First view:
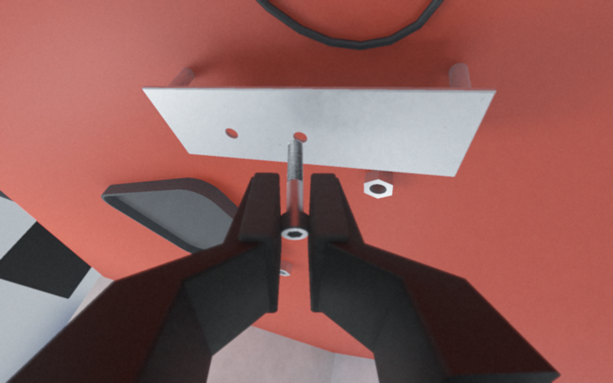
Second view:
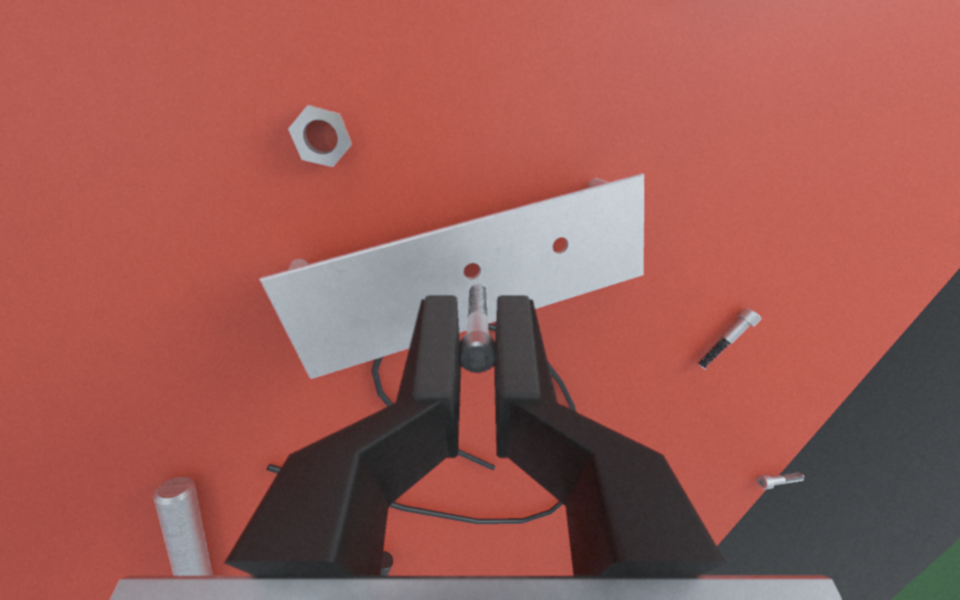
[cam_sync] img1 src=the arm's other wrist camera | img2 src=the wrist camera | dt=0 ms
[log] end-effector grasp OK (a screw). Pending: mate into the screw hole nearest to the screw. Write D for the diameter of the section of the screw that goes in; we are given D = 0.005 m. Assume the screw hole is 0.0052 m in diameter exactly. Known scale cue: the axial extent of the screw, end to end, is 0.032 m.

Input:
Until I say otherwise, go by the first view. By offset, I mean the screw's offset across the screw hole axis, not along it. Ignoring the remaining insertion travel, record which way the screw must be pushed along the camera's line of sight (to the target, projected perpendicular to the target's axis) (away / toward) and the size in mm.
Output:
Away, 3.1 mm
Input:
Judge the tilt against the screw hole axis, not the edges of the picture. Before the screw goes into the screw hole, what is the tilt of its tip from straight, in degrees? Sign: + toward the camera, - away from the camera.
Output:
-4.3°
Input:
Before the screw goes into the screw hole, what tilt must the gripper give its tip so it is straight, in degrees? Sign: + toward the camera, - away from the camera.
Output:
+4.3°
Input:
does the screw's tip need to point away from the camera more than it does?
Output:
no
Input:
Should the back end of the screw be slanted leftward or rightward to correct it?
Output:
It should be slanted leftward.
